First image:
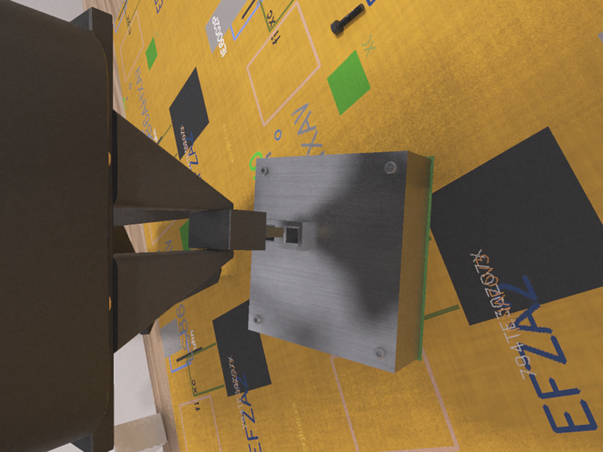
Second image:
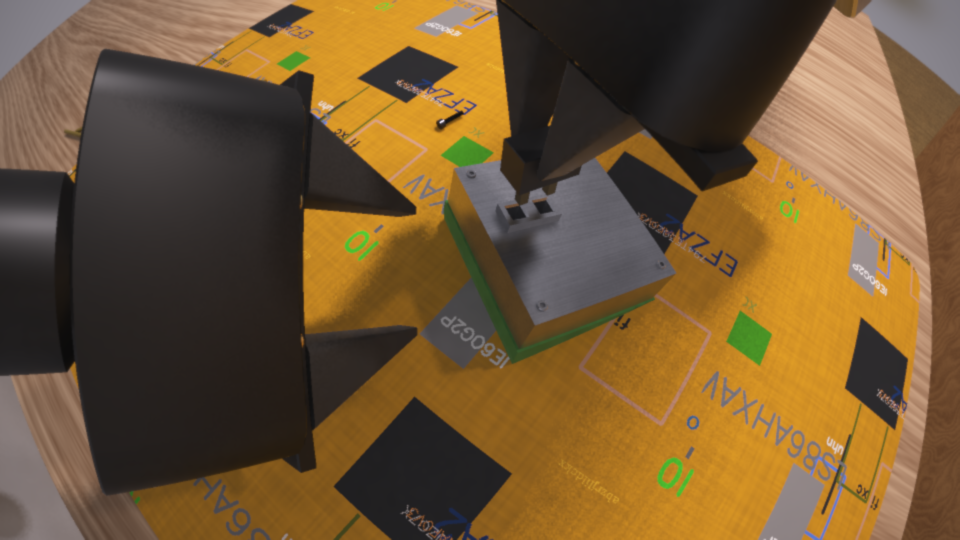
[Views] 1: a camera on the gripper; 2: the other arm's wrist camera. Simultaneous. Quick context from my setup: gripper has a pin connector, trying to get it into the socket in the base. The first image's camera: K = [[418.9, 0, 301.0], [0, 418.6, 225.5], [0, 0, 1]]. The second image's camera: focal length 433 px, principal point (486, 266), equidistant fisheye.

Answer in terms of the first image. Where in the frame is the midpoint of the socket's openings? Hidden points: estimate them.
(279, 234)

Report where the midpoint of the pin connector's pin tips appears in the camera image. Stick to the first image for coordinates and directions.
(269, 232)

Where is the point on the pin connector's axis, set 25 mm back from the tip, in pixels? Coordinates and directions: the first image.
(214, 230)

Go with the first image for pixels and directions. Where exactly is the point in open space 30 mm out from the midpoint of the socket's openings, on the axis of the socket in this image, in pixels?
(220, 235)

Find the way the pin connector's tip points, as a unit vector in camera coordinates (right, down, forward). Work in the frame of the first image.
[0.70, 0.05, 0.71]

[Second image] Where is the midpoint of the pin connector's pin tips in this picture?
(535, 196)

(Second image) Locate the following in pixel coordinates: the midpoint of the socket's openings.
(530, 208)

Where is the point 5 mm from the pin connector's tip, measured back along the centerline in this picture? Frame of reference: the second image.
(537, 186)

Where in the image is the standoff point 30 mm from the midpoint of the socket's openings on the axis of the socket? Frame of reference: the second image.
(553, 150)

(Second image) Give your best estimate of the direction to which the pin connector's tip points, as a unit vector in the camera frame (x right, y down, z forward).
[-0.06, 0.54, 0.84]

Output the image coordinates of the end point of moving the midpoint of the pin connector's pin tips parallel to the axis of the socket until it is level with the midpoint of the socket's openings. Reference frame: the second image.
(530, 206)

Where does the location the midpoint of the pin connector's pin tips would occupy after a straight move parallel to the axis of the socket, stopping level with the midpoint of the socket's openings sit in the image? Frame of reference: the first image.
(280, 232)

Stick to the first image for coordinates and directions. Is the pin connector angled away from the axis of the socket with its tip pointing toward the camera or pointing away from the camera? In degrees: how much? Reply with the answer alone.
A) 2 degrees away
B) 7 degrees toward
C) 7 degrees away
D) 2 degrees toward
B

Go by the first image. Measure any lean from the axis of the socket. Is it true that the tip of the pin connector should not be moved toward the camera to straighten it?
Yes

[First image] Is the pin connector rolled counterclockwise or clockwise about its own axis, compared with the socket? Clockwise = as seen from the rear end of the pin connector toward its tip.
counterclockwise

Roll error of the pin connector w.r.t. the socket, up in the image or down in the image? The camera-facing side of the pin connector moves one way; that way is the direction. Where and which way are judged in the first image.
up

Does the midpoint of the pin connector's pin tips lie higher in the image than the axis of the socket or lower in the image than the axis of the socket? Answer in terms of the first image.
higher

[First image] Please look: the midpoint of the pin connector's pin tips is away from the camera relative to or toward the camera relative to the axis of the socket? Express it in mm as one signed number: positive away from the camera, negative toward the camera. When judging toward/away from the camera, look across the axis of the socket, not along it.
-0.6

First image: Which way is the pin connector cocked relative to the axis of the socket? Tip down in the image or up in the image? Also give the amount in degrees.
down, 3 degrees
